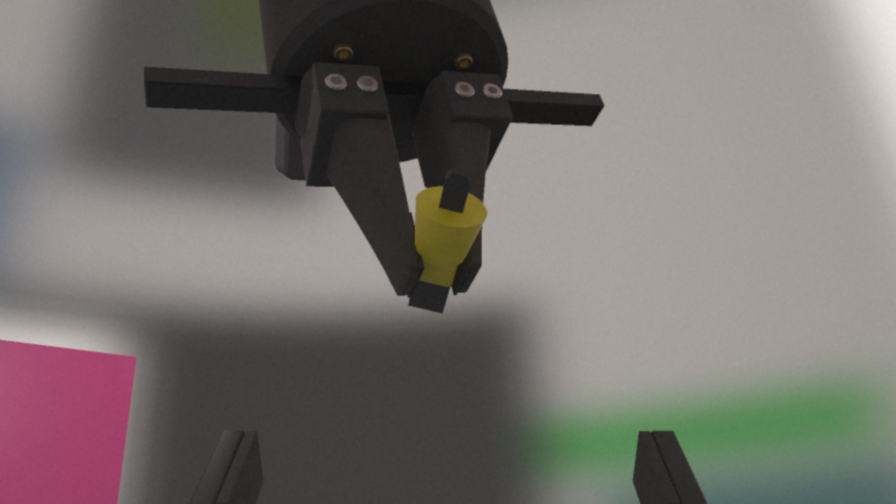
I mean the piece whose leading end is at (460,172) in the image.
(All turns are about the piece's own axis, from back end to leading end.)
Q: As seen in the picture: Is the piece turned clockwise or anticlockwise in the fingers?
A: clockwise
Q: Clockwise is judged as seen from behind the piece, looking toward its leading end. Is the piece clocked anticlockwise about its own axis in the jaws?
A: yes
